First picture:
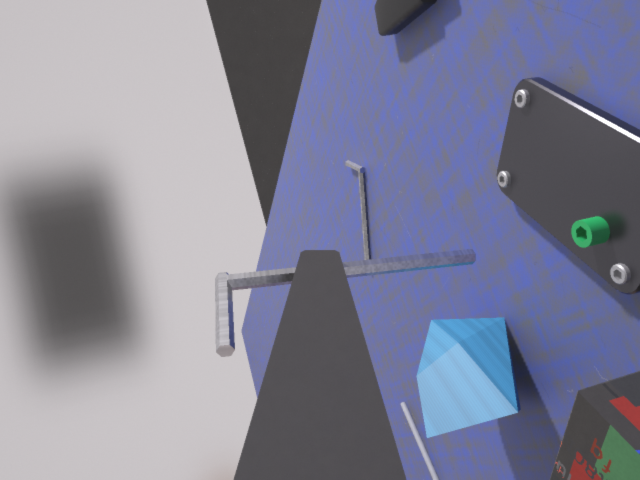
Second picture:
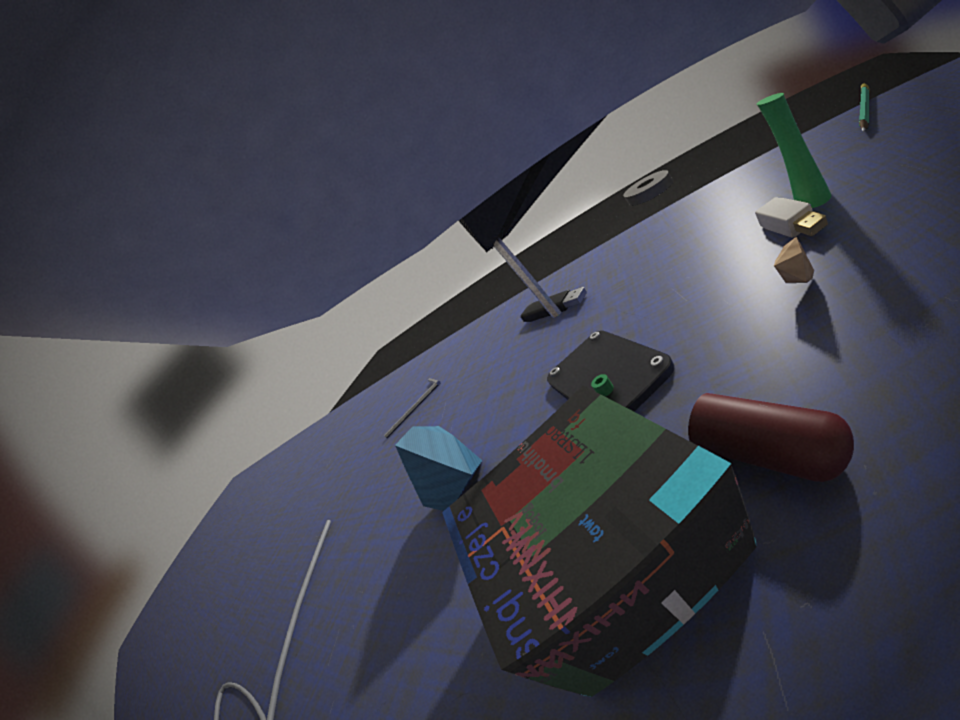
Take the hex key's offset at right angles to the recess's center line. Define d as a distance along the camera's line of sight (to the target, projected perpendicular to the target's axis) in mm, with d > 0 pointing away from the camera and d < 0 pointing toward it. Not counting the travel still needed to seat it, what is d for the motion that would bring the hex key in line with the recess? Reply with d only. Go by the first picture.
1.0
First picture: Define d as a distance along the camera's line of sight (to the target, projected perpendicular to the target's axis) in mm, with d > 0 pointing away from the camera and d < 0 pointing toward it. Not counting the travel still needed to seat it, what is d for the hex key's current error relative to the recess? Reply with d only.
-1.0
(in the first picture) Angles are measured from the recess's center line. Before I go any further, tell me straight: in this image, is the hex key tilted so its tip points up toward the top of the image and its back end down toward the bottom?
No
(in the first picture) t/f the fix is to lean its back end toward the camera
true
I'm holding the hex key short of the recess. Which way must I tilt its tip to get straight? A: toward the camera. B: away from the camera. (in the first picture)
B
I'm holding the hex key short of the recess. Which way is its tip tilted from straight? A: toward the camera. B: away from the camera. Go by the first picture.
A
